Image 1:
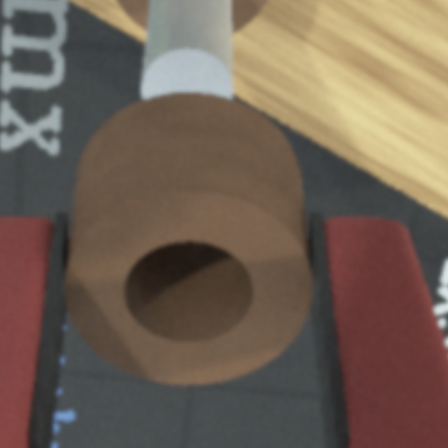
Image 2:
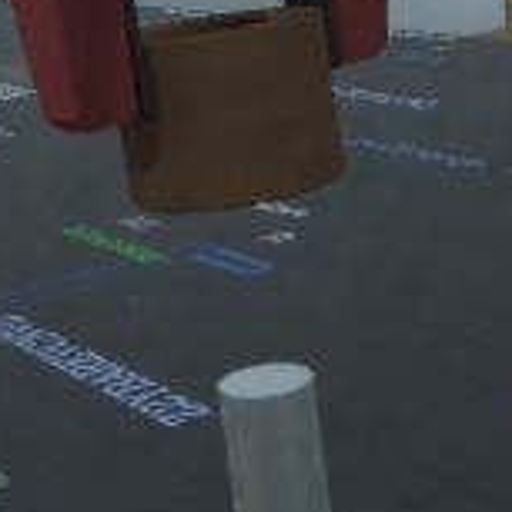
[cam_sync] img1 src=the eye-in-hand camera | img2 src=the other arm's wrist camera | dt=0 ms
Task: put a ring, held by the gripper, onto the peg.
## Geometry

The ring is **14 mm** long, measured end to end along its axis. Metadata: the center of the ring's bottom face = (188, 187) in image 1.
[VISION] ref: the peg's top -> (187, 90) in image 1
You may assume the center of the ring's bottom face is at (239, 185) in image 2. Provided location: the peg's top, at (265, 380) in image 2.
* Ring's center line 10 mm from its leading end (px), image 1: (188, 258)
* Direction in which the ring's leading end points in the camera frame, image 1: [0.00, -0.63, 0.78]
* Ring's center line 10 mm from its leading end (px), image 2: (221, 76)
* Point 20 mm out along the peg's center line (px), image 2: (237, 171)
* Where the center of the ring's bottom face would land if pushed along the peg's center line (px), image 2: (266, 383)
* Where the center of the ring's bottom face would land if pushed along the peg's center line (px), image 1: (191, 83)

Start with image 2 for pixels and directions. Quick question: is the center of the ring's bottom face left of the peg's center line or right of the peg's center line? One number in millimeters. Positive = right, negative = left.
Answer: 0.1

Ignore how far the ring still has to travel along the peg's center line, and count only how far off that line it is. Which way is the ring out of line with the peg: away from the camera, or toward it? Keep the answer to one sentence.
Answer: It is out of line toward the camera.
